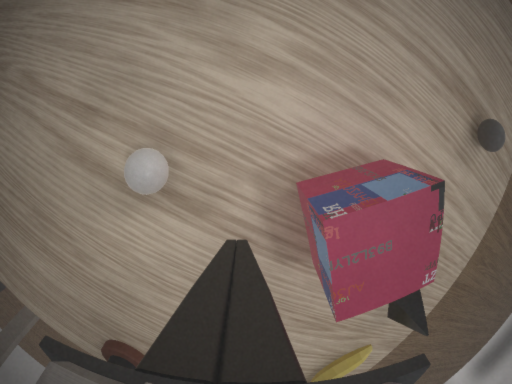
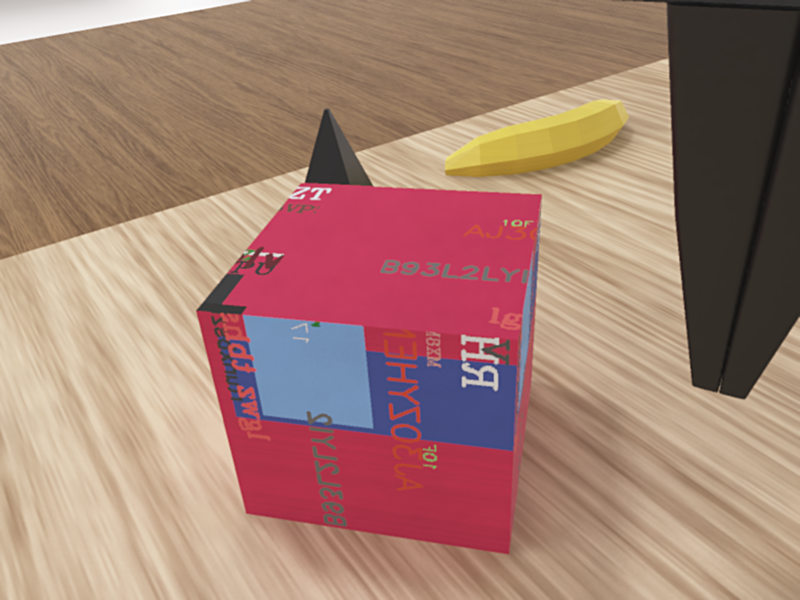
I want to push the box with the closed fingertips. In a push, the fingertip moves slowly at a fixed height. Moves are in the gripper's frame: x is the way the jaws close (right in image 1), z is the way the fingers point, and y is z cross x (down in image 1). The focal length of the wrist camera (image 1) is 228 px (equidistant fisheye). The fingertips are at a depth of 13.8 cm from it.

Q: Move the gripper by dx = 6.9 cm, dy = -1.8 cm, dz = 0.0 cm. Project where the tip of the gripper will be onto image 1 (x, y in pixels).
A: (348, 222)

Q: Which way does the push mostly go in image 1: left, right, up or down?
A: right

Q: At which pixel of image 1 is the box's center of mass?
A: (367, 232)

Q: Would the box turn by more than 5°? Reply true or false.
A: true

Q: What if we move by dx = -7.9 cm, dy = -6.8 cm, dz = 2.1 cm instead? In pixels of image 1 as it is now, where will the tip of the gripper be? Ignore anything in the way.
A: (126, 140)

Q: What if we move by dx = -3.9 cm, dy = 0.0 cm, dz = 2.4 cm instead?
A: (186, 231)

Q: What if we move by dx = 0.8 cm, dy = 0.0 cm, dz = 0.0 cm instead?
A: (250, 250)
